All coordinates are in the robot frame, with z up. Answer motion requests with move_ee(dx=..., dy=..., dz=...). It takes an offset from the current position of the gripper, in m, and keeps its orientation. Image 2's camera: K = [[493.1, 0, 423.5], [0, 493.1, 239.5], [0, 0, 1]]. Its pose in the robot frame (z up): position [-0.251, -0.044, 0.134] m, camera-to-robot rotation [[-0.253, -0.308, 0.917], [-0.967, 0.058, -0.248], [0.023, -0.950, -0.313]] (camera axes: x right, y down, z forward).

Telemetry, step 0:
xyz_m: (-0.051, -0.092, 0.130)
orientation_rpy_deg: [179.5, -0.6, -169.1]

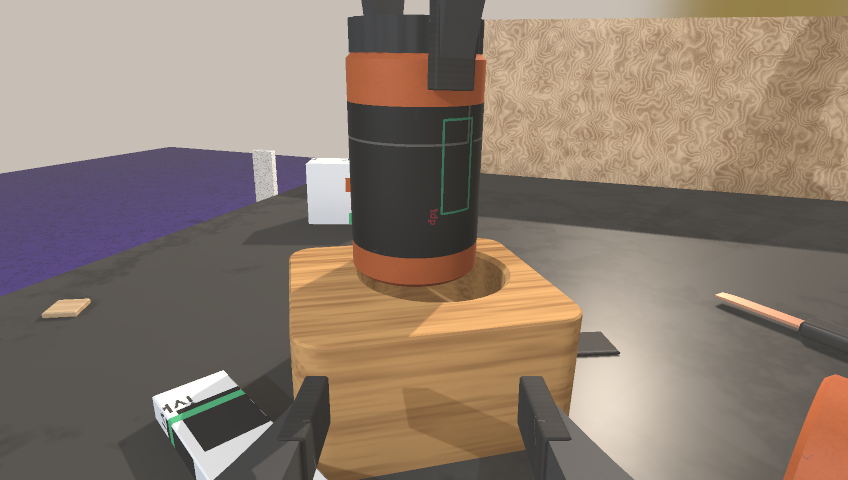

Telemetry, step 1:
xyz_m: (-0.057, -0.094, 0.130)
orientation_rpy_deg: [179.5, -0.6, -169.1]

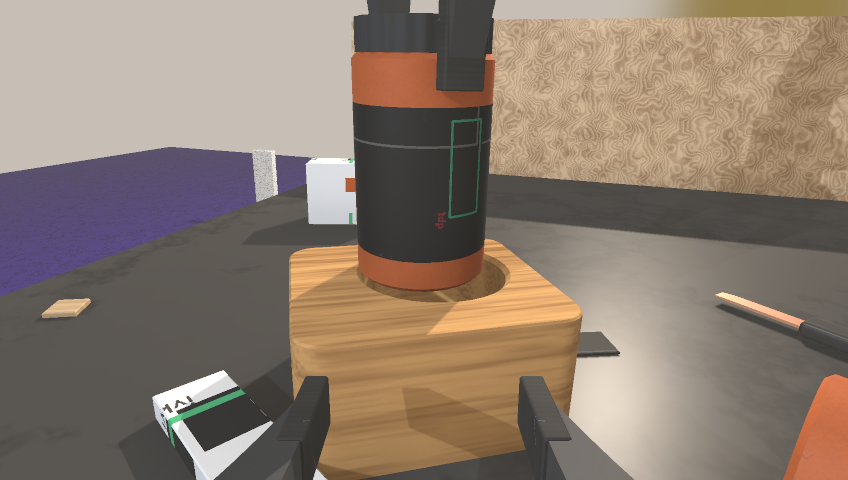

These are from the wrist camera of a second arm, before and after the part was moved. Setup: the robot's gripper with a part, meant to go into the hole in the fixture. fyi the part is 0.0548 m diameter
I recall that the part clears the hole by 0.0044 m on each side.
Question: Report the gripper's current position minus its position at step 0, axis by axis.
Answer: (-0.006, -0.002, 0.000)
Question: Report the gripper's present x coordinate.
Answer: -0.057
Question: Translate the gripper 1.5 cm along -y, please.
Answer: move_ee(dx=0.000, dy=-0.015, dz=0.000)
